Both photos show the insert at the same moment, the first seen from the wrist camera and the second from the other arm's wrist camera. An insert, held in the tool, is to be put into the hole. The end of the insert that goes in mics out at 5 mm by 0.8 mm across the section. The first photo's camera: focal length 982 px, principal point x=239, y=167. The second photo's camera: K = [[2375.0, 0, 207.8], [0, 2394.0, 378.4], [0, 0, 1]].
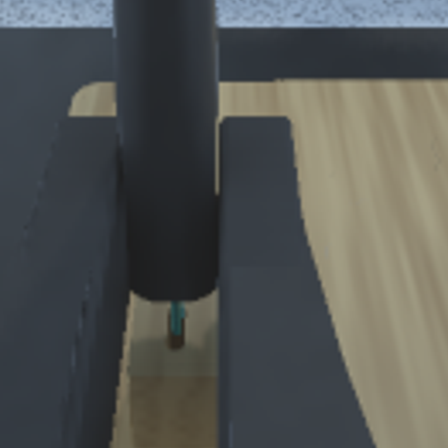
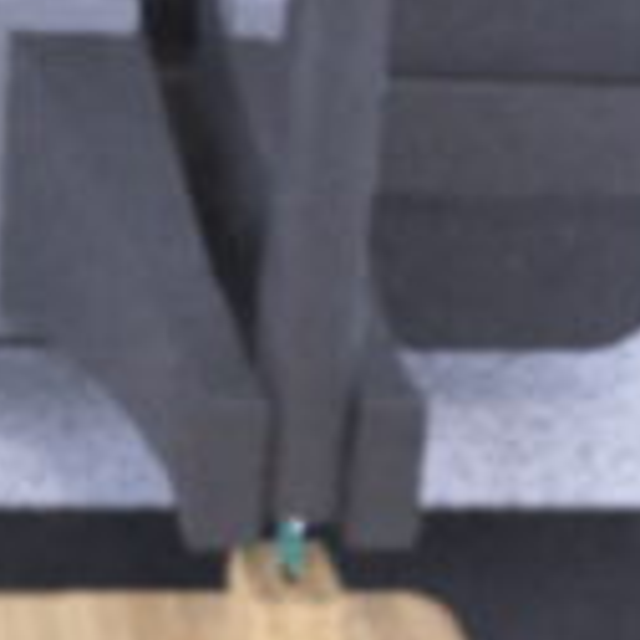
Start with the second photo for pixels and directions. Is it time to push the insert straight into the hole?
Yes. It's lined up and straight, so guide it straight in.
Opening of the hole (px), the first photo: x=176, y=327
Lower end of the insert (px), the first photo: x=177, y=315
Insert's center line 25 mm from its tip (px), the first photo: x=167, y=40
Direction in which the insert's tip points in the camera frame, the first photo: [0.00, 0.85, 0.53]
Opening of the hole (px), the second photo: x=288, y=572
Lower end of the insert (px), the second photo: x=287, y=560
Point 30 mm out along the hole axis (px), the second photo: x=318, y=221
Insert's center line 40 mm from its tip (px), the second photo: x=329, y=80
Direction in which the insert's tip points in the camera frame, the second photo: [-0.07, 0.93, 0.36]
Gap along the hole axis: 1 mm
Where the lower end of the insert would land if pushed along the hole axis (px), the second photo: x=286, y=572
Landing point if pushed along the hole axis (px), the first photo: x=178, y=325
